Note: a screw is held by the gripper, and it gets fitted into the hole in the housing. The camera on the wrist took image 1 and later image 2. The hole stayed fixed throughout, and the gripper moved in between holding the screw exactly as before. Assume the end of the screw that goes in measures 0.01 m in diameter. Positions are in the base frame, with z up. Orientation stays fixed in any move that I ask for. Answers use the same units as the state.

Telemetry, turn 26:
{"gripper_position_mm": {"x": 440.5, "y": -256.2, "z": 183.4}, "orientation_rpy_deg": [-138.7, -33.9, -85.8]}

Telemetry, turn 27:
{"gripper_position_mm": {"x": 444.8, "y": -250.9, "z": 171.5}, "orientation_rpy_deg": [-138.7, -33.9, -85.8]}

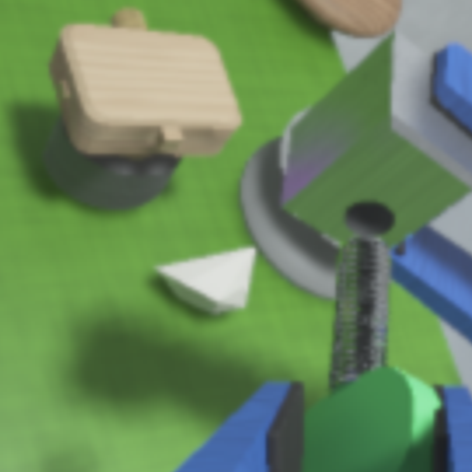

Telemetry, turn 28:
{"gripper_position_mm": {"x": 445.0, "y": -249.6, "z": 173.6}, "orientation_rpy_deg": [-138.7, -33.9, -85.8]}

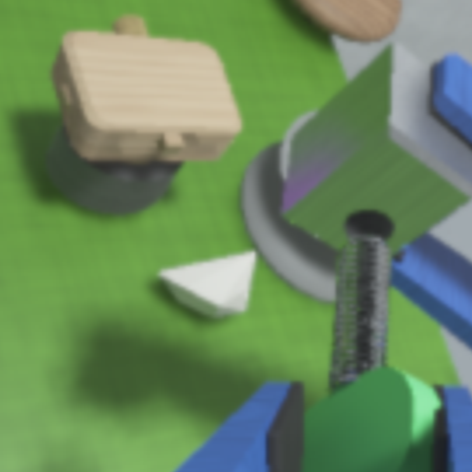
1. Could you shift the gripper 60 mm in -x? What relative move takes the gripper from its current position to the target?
{"x": -60.0, "y": 0.0, "z": 0.0}
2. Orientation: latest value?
[-138.7, -33.9, -85.8]
